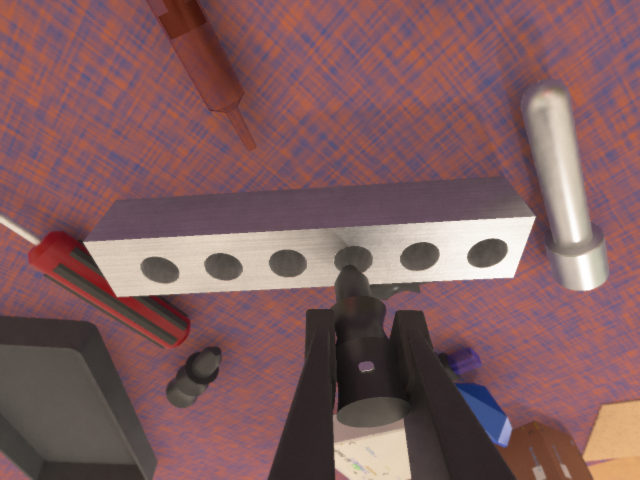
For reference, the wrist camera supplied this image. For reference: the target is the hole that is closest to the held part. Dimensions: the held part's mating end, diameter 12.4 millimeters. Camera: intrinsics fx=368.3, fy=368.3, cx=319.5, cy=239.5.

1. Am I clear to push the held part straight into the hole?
Not yet. Swing the held part's rear end 4° left and 5° to the near side, pivoting on its tip. Shift the held part 1.9 mm right and 2.8 mm to the near side. Then push it straight in.
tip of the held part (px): [349, 269]
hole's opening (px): [353, 260]
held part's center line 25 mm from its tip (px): [359, 327]
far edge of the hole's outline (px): [354, 274]
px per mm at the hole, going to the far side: 2.0
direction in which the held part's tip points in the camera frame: [-0.07, -0.69, 0.72]
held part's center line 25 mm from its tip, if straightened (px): [353, 324]
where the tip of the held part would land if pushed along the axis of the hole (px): [348, 266]
